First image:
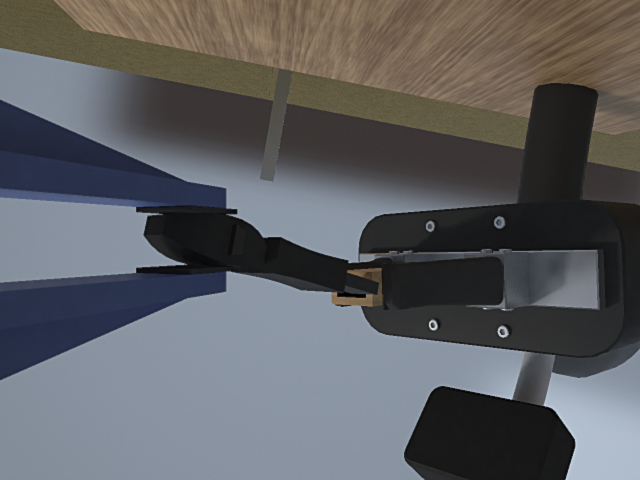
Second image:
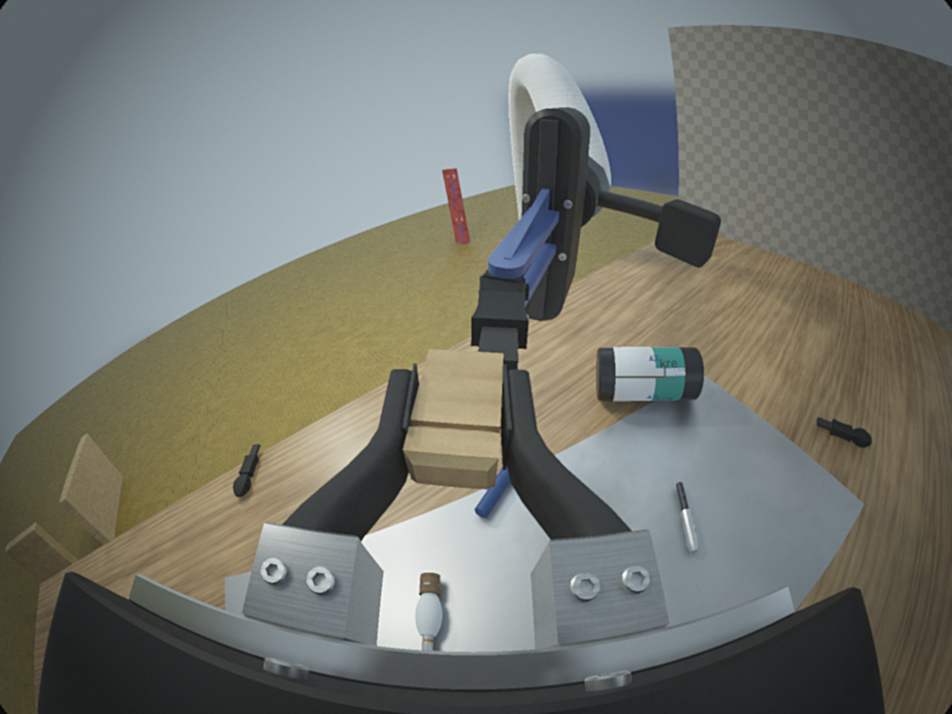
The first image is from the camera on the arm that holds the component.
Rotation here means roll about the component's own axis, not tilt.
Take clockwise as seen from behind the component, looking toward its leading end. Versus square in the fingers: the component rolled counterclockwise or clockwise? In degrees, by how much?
Counterclockwise, 0.8 degrees
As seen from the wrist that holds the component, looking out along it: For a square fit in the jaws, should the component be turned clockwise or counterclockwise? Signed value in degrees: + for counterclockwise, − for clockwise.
-0.8
